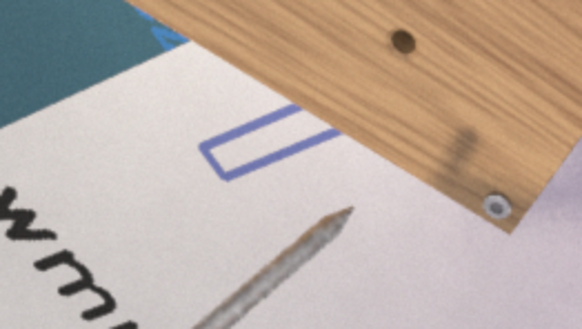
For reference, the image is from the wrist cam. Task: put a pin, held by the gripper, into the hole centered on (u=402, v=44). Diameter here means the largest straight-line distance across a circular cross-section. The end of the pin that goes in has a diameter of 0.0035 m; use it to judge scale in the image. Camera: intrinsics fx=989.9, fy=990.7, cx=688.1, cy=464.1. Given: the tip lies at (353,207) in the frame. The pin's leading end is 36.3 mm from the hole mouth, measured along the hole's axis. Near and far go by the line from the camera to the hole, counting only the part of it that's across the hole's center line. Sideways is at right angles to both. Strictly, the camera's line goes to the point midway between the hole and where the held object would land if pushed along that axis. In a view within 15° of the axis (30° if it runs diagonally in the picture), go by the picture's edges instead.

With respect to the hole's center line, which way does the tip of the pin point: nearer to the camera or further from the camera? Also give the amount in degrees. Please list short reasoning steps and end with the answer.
If it were straight, the pin would be seen about 41° from end-on
It's seen about 57° from end-on
Its rear end leans 57 - 41 = 16° further from the camera, so its tip points nearer to the camera
=> 16 deg nearer
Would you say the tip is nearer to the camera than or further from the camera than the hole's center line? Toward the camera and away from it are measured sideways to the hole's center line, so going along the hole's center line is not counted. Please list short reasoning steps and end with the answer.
Tip at (353,207), hole at (402,44)
Gap along the axis ≈ 36.3 mm
Pushed straight in, it lands at (417,90)
Its miss has a component of 29.8 px further from the camera
Scale that way ≈ 4.86 px/mm
Offset = 29.8 / 4.86 = 6.1 mm
=> Further
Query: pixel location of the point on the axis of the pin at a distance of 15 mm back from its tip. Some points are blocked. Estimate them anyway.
(286,263)
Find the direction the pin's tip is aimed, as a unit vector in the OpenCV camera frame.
[0.46, -0.69, 0.56]
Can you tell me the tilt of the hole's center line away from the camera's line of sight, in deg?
32
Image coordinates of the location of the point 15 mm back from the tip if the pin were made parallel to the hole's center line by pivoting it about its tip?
(320,266)
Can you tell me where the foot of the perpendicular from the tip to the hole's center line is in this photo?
(333,158)
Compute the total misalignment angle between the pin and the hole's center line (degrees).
22
